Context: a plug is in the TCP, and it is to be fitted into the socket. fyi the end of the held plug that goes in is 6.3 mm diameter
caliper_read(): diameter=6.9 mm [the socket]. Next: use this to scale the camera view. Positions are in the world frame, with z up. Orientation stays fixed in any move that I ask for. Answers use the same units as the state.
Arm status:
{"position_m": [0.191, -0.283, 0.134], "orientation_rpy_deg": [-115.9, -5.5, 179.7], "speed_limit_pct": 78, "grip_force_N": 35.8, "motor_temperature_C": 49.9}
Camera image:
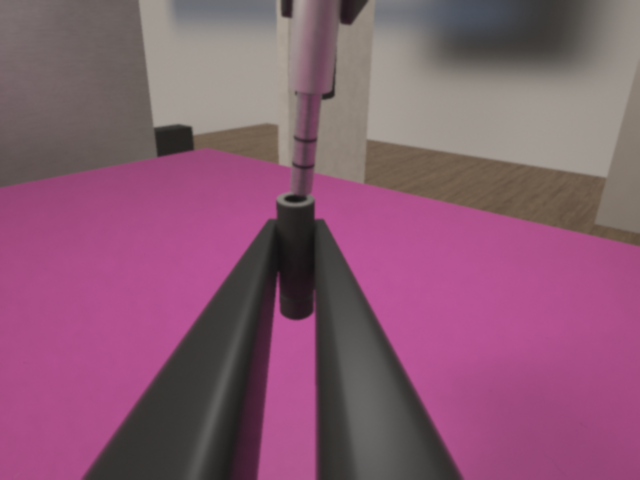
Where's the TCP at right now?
[0.191, -0.283, 0.134]

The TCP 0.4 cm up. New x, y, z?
[0.191, -0.283, 0.138]
